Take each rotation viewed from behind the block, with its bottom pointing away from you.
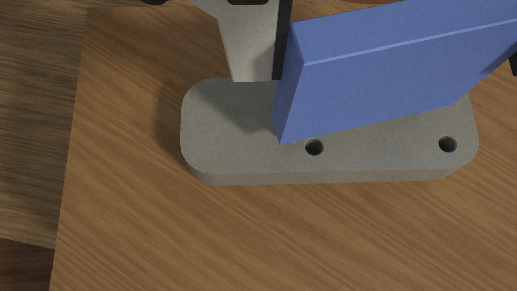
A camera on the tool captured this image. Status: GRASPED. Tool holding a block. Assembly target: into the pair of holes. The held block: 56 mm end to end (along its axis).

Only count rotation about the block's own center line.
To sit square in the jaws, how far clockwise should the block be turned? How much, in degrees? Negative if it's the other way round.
12.9

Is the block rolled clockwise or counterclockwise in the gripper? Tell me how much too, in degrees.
12.9 degrees counterclockwise
